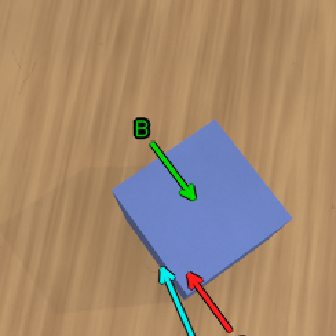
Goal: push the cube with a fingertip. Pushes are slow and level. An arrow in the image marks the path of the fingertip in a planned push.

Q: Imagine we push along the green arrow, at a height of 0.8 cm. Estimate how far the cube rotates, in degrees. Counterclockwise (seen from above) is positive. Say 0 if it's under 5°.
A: -21
